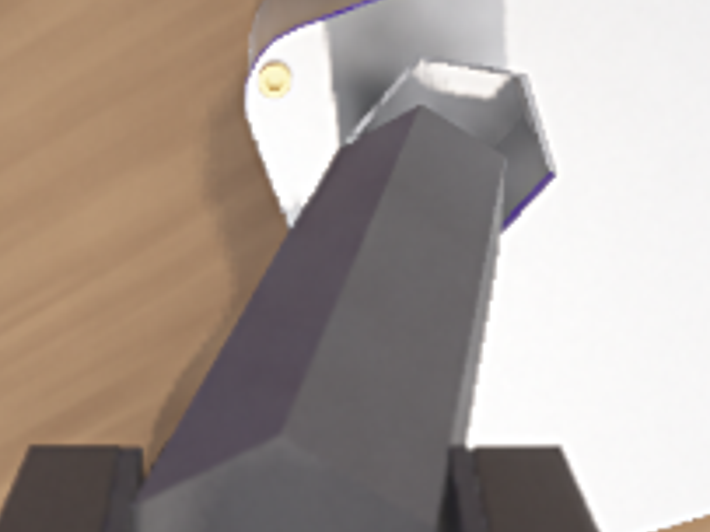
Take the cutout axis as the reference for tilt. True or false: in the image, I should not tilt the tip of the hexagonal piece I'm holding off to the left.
False
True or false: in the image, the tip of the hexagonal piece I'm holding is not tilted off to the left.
True
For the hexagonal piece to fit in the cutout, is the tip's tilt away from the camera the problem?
Yes
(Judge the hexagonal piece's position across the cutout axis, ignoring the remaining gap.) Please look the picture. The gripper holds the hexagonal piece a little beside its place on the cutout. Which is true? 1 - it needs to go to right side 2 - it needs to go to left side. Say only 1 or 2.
1
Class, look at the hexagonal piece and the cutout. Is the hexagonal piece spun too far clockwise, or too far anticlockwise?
clockwise
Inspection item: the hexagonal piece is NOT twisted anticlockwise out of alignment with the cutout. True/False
True
